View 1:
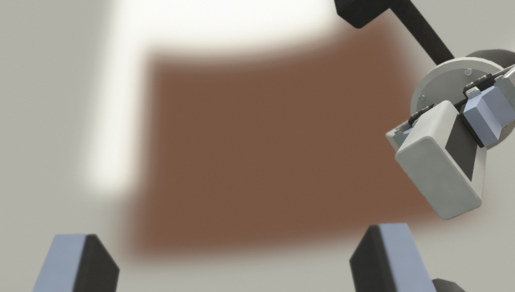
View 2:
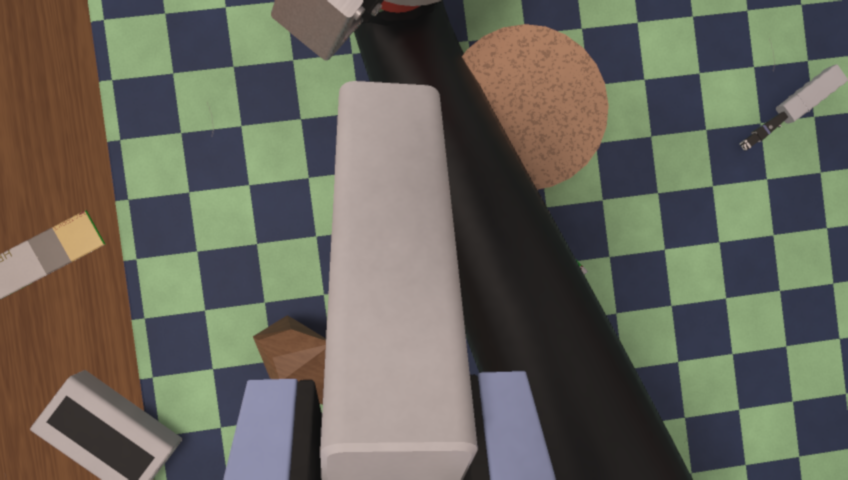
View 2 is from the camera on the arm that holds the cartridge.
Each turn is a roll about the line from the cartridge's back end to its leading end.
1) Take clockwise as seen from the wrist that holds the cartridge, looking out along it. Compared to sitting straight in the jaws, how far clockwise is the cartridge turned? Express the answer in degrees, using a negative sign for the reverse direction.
4
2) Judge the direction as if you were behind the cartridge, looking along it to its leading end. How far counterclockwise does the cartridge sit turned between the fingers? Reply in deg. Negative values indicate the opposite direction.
-4
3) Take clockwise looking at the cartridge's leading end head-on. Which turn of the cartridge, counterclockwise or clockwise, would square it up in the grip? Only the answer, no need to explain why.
clockwise
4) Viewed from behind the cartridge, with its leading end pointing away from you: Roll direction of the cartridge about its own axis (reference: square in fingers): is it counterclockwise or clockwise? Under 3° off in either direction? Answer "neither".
clockwise
